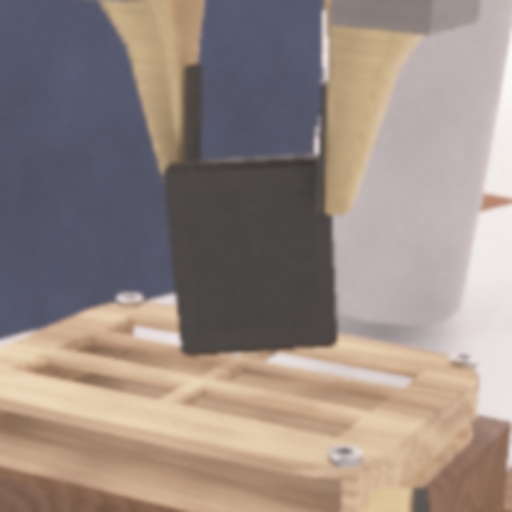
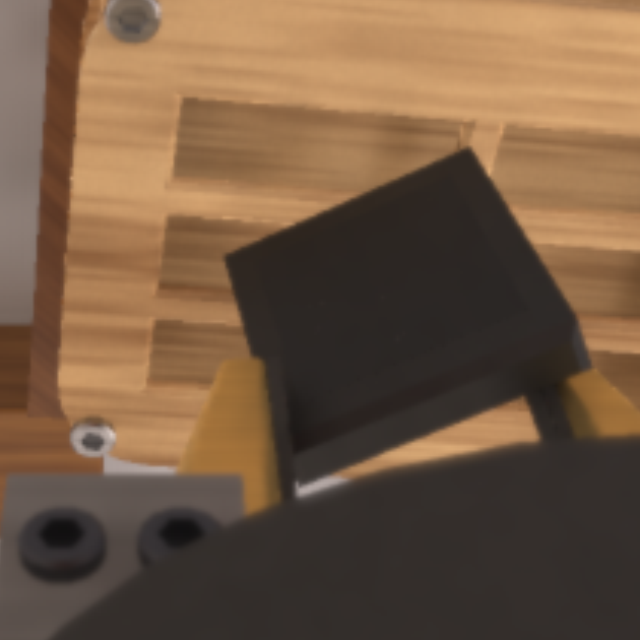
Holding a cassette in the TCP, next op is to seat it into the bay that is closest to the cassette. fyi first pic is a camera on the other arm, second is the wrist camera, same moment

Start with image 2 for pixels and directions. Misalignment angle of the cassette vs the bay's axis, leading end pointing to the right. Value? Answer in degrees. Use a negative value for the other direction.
-5
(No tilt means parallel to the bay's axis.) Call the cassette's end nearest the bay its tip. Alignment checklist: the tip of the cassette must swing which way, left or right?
right
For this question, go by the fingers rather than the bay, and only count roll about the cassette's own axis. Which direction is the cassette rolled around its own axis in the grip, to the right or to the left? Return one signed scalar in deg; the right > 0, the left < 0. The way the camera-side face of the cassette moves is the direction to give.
-24
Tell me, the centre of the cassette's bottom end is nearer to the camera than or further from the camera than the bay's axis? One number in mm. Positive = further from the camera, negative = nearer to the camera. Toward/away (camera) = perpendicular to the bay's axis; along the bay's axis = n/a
3.1
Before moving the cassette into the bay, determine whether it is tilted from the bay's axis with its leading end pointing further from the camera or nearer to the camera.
nearer
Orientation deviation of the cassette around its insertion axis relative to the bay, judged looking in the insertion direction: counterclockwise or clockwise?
counterclockwise
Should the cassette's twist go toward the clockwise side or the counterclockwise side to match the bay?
clockwise
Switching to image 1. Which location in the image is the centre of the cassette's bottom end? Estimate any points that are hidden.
[260, 349]
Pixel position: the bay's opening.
[267, 409]
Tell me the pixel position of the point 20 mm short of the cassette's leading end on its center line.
[252, 247]
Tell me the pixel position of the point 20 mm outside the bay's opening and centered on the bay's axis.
[268, 311]
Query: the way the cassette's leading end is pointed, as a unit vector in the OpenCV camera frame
[0.03, 0.91, 0.40]
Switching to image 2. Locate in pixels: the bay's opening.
[318, 154]
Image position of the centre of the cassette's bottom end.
[351, 218]
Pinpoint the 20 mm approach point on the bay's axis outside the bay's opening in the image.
[339, 239]
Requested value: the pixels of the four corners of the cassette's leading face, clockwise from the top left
[235, 253], [459, 154], [469, 183], [249, 280]
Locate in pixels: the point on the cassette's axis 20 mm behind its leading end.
[394, 316]
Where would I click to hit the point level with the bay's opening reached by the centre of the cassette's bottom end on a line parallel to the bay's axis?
[338, 171]
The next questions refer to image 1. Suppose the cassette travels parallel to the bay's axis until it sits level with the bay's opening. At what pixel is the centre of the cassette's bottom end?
[259, 403]
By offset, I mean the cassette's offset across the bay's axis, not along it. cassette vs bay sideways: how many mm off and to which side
1.6 mm, left
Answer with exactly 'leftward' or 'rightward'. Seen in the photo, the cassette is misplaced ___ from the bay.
leftward
